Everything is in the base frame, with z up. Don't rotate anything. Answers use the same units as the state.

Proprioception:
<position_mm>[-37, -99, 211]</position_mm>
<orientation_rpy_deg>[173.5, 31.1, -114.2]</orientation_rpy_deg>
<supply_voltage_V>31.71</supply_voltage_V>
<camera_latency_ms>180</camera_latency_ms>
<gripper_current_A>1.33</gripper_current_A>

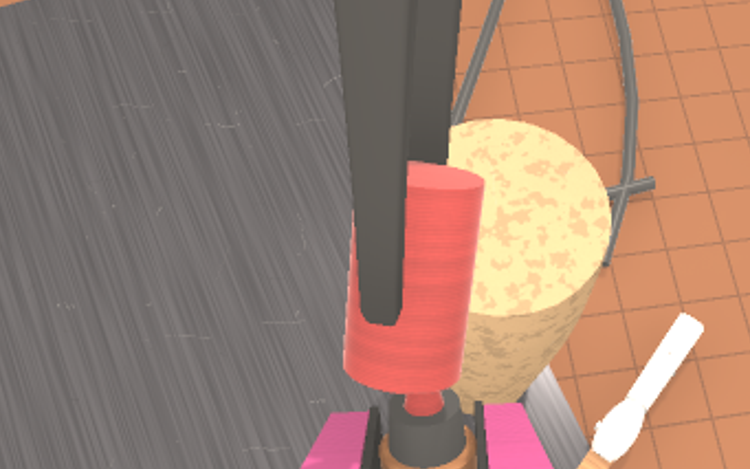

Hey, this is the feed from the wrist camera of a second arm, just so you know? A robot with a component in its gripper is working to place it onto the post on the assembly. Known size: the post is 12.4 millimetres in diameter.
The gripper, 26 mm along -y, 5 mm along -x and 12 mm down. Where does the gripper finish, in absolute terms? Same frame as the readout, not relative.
[-42, -125, 199]
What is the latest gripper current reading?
1.33 A
